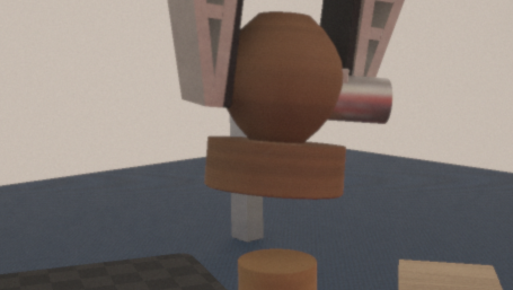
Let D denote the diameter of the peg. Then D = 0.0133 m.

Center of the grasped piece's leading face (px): (273, 189)
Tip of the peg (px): (277, 260)
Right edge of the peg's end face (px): (316, 260)
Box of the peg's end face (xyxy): [238, 248, 316, 273]
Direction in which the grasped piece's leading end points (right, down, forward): [-0.07, 1.00, -0.03]
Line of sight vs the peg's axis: 72°
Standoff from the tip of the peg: 11 mm
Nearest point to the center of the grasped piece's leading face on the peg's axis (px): (276, 195)
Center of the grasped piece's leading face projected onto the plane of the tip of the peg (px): (273, 252)

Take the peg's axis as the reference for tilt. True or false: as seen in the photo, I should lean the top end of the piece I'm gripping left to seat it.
True

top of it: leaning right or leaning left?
right

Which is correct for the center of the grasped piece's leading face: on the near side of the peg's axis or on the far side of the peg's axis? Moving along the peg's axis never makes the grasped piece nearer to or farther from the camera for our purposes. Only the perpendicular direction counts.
Far side

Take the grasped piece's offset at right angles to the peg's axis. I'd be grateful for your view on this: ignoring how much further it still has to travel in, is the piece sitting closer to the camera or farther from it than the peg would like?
farther

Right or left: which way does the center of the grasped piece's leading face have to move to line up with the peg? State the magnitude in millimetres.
1 mm right

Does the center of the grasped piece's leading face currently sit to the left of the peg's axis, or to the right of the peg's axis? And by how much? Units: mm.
1 mm left

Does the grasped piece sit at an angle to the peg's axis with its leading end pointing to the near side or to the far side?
Near side
